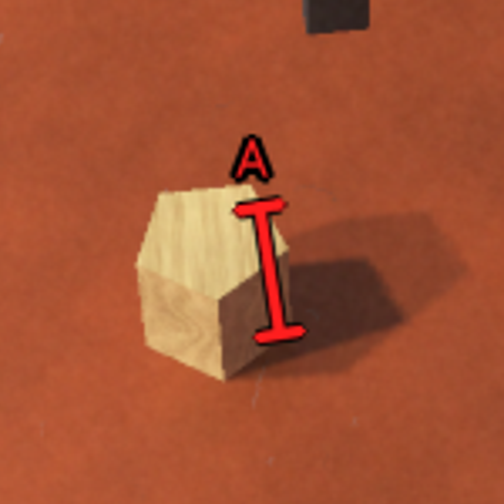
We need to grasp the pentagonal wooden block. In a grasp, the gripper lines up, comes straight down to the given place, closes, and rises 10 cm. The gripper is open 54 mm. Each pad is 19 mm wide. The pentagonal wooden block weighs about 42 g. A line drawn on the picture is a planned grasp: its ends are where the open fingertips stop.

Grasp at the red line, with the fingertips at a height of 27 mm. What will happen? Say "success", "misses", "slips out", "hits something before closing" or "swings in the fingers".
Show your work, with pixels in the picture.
Open fingertips: (259, 207) and (279, 334)
Way in: clear.
The fingers overlap it by 17 mm from their tips.
Width at the pads: 38 mm
Once gripped, the pads press on it about 20° from head-on.
Weight: about 42 g
Center of mass: (213, 279), 17 mm horizontally from the middle of where it's gripped
The pads can hold that.
Answer: success
